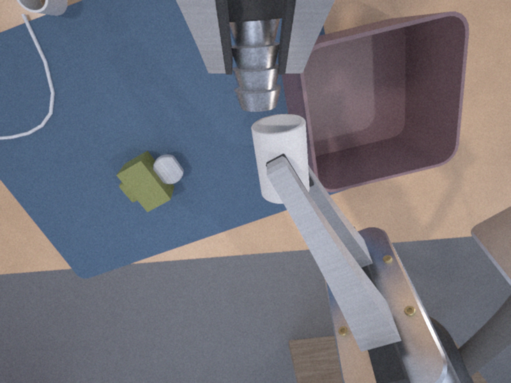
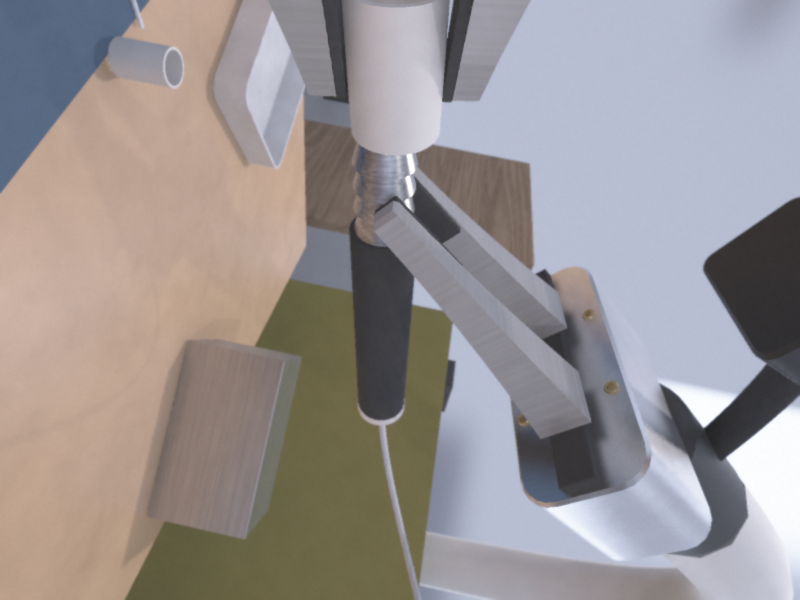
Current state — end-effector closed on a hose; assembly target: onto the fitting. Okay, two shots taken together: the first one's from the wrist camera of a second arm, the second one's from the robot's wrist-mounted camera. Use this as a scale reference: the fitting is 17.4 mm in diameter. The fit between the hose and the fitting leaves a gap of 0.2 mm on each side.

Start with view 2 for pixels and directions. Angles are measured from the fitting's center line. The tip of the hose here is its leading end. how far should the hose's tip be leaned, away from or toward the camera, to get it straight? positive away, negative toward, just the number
-4.4°
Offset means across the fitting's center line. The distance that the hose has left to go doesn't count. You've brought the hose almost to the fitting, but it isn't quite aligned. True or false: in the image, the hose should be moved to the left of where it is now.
True
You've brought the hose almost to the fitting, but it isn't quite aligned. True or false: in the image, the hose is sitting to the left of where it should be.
False
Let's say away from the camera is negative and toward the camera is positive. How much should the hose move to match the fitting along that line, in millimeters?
-7.2 mm
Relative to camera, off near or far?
Near
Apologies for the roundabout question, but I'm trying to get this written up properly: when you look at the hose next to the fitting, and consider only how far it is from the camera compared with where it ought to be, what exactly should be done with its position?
Move it farther from the camera
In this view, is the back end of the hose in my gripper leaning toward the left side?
Yes
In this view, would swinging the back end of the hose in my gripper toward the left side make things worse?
Yes
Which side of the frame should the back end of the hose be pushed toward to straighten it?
Right
